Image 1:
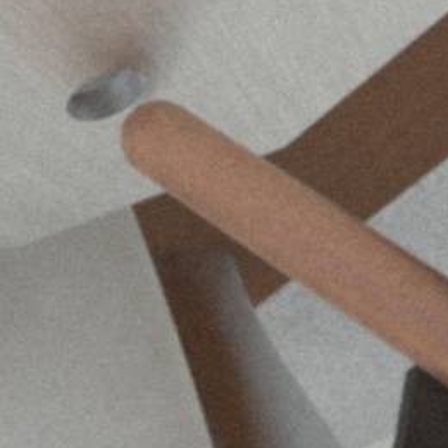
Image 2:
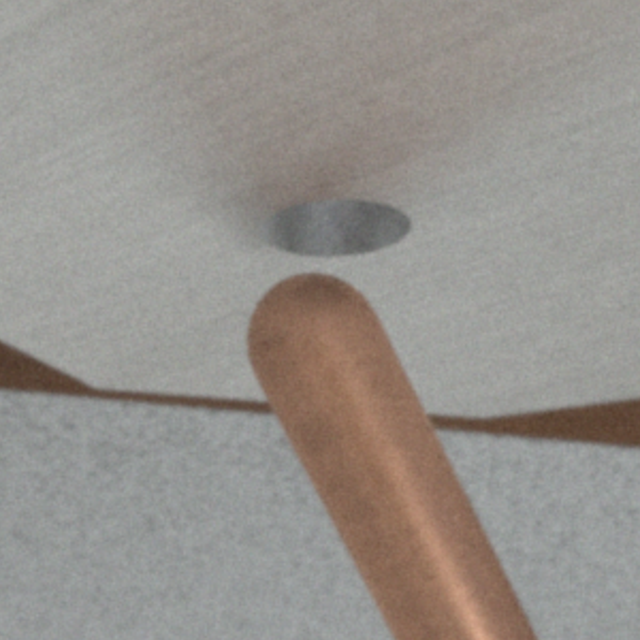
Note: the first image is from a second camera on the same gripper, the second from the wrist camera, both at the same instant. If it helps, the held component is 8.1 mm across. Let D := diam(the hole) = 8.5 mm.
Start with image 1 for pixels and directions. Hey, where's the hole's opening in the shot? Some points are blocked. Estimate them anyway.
[106, 96]

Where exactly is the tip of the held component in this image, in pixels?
[134, 121]

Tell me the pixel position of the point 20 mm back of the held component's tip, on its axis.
[272, 213]

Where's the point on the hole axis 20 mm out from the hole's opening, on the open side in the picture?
[190, 262]

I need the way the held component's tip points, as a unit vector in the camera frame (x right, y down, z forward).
[-0.77, -0.49, 0.42]

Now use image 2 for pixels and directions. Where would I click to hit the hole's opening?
[336, 229]

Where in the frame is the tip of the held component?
[282, 281]

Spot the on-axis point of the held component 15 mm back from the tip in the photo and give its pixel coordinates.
[402, 514]

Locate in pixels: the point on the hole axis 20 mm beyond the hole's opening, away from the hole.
[366, 587]

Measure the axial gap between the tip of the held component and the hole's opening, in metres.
0.0016

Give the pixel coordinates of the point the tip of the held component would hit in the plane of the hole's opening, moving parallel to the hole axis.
[280, 253]

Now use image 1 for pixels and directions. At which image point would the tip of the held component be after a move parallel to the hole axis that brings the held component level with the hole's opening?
[128, 109]

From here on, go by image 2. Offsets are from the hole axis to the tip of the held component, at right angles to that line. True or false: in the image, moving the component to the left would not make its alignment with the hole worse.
False

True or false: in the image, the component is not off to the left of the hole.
False

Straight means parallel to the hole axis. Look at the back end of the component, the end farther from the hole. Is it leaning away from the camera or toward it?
Away

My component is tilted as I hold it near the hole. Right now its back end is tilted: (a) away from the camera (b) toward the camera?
a

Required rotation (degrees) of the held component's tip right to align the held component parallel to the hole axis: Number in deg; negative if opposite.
23

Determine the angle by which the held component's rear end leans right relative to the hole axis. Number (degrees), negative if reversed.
23

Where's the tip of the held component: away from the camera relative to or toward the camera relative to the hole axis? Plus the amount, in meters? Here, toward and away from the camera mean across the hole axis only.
0.0033 m away

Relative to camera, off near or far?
Far

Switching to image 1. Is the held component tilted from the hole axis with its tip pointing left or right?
Left

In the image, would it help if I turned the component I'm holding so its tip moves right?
Yes

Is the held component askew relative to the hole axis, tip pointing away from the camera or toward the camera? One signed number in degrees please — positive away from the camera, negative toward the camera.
15
